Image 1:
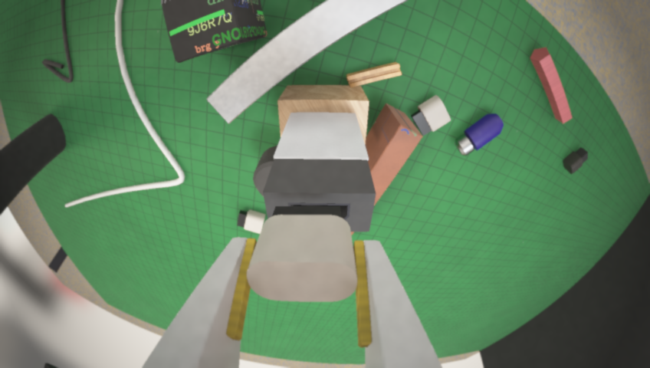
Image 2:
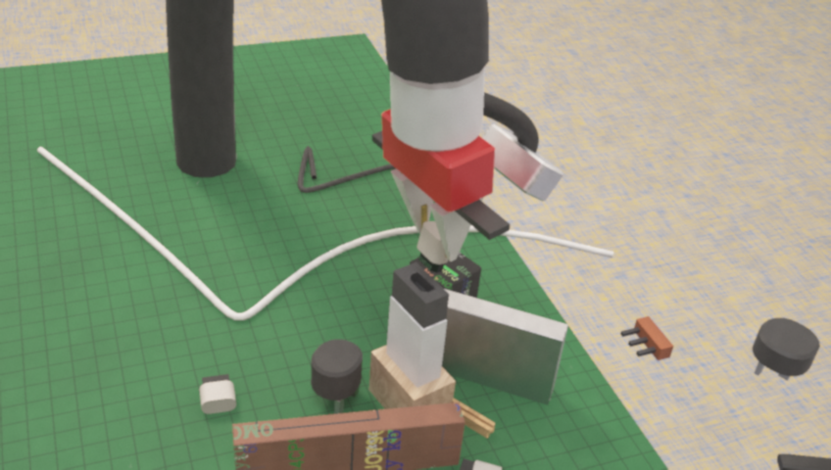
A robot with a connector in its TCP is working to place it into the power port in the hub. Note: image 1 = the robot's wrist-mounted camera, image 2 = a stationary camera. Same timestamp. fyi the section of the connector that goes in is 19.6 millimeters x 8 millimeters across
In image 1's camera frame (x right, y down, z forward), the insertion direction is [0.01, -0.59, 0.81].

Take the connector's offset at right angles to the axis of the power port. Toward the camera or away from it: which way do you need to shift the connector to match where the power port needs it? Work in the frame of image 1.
Away
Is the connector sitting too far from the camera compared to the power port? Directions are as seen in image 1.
No
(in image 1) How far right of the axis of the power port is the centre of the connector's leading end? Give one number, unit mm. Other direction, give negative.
-3.6
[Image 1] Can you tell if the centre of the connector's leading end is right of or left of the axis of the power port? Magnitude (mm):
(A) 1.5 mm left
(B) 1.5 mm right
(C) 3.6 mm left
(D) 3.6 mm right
C
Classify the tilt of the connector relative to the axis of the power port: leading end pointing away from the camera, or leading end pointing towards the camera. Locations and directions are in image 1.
away
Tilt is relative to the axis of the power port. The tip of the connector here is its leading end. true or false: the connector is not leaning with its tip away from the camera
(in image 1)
false
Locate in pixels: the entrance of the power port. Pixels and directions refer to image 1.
(319, 213)
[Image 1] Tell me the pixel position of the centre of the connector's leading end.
(308, 217)
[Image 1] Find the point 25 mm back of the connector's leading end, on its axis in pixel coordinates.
(301, 277)
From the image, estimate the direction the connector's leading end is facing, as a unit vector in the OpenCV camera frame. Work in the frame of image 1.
[0.00, -0.43, 0.90]
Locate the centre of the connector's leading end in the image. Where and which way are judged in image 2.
(429, 264)
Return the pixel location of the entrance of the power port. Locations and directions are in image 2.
(420, 282)
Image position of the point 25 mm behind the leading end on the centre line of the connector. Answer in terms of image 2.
(437, 233)
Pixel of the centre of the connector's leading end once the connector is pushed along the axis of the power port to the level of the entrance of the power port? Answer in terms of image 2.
(427, 276)
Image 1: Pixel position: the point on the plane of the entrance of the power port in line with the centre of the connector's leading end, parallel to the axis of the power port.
(310, 196)
